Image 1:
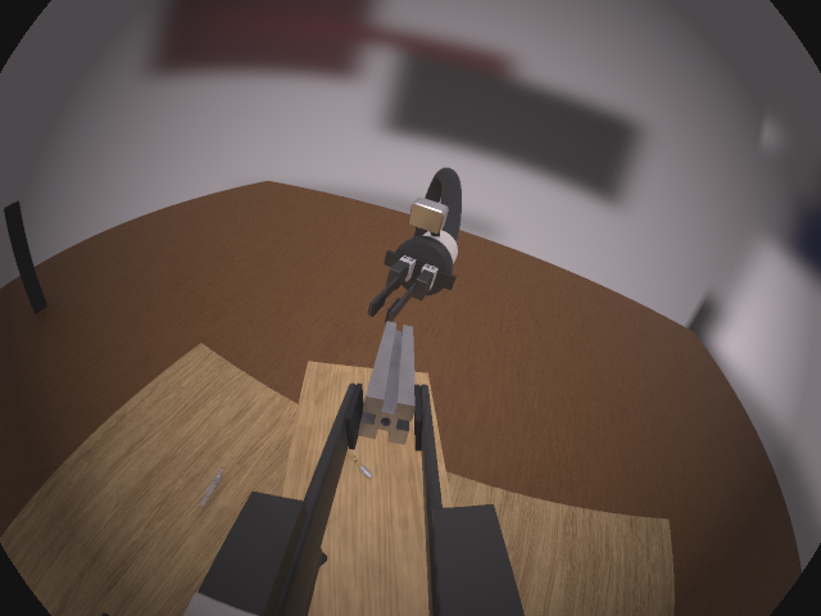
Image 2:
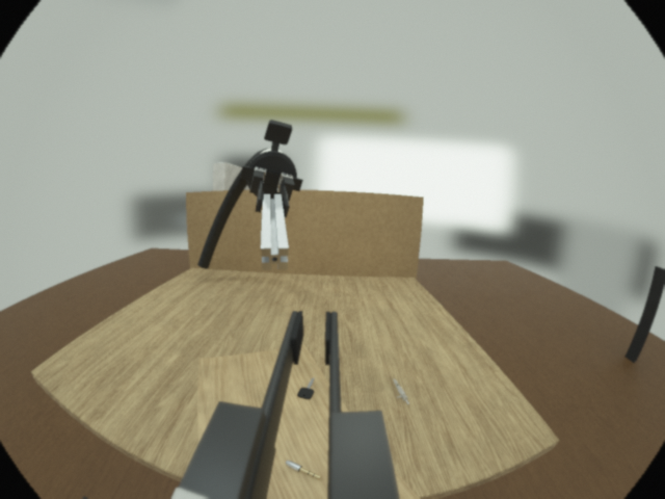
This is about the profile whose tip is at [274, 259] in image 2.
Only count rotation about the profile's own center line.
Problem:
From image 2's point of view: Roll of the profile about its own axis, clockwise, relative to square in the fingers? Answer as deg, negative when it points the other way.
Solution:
-13
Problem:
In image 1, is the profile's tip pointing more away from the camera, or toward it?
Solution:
Away
